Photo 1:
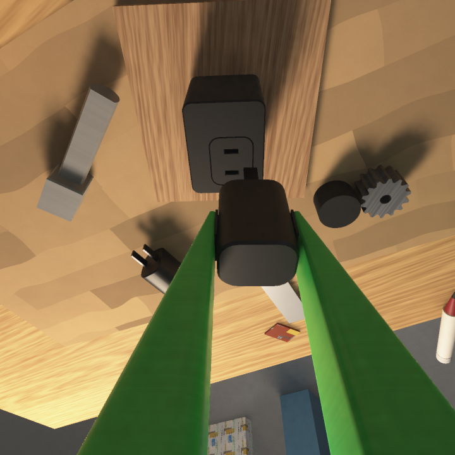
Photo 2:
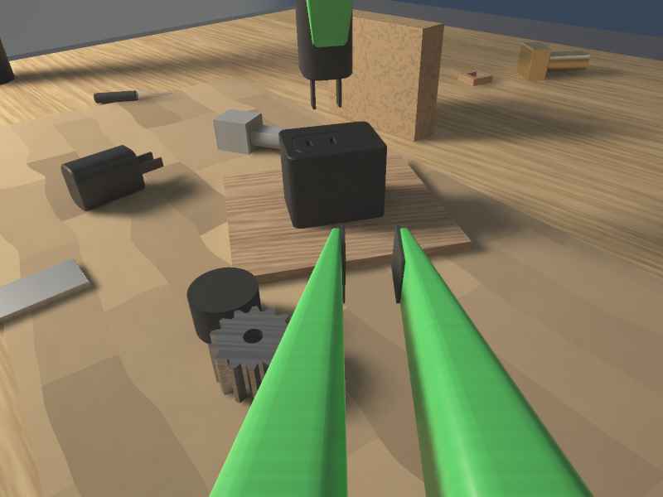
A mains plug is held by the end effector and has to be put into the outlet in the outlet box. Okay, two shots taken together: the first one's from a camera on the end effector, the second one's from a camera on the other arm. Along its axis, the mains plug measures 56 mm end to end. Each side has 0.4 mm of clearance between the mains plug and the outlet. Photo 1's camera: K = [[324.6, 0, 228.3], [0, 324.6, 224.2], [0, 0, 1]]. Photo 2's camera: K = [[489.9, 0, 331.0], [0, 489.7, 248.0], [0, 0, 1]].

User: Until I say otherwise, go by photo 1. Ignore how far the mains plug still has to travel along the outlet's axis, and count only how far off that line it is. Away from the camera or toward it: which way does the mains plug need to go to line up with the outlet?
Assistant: away
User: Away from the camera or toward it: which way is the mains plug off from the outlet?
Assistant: toward
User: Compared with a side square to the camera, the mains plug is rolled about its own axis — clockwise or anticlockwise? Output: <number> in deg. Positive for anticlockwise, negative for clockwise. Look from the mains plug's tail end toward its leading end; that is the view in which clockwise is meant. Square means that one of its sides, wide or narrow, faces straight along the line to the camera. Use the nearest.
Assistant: -6.8
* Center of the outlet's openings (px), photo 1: (231, 162)
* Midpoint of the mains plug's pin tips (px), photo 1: (249, 180)
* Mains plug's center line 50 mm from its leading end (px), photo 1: (256, 255)
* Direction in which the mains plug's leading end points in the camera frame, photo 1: [0.00, -0.64, 0.76]
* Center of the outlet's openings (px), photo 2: (320, 141)
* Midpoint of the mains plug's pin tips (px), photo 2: (326, 106)
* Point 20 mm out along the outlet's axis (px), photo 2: (319, 104)
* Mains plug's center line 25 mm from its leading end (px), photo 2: (324, 53)
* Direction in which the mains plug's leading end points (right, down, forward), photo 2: [0.02, 0.82, 0.58]
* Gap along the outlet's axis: 21 mm
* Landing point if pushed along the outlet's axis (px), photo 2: (327, 147)
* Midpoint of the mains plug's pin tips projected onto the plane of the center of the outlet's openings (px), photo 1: (247, 158)
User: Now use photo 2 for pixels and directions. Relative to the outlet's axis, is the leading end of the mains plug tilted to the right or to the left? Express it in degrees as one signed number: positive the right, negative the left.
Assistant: 0.0
